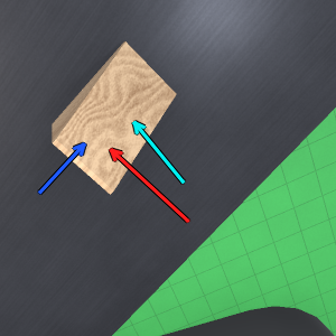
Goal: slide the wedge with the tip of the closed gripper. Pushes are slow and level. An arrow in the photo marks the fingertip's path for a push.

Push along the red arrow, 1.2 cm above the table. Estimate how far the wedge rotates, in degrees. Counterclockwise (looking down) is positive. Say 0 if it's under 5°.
-29
